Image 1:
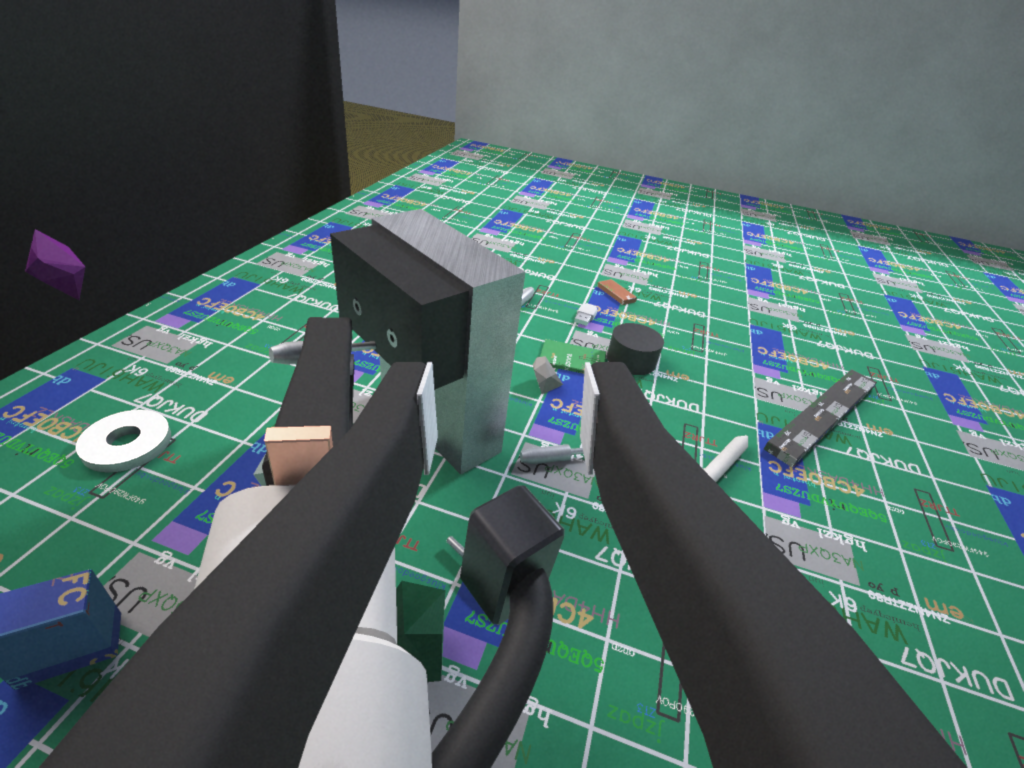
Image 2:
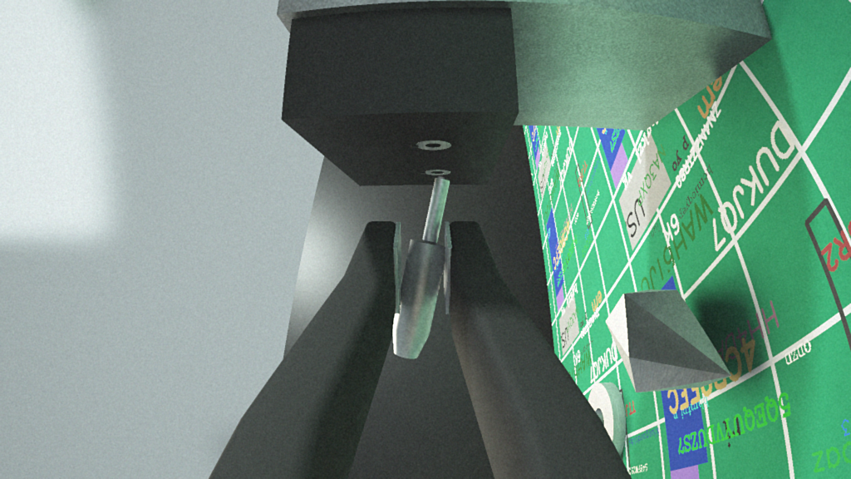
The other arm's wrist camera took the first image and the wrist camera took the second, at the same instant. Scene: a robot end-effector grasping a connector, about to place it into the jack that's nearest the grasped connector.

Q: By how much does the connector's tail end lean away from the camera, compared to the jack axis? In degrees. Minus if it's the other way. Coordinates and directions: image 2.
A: +5
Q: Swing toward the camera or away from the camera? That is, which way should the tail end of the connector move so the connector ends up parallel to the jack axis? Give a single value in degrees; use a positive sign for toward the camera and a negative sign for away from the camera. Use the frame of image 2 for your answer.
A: +5
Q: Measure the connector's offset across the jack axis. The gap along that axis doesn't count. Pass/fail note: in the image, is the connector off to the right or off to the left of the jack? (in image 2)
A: Off to the right
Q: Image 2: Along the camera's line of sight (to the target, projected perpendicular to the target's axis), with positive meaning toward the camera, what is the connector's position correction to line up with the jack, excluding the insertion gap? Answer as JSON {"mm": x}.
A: {"mm": 2.2}
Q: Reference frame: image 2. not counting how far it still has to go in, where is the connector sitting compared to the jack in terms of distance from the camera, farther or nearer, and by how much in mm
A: farther, 2.2 mm
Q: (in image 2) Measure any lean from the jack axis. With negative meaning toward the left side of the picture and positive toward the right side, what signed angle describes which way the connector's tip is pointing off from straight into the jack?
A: +12°
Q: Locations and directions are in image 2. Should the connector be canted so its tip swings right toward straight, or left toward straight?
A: Left
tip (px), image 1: [375, 345]
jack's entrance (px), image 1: [392, 338]
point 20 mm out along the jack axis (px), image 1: [355, 350]
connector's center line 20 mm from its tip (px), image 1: [336, 348]
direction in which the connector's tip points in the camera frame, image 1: [0.75, -0.13, 0.64]
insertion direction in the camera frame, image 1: [0.75, -0.34, 0.57]
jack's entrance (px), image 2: [433, 145]
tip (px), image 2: [442, 177]
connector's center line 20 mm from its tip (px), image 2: [427, 250]
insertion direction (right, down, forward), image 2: [0.00, -1.00, 0.05]
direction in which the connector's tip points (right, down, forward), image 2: [0.20, -0.98, -0.03]
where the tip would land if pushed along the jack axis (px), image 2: [442, 147]
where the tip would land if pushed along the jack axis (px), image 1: [389, 340]
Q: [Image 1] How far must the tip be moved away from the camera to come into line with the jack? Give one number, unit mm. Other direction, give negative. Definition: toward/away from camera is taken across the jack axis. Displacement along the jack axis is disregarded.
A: -3.3
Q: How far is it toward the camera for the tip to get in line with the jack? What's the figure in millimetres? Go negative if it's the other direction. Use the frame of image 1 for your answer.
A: +3.3
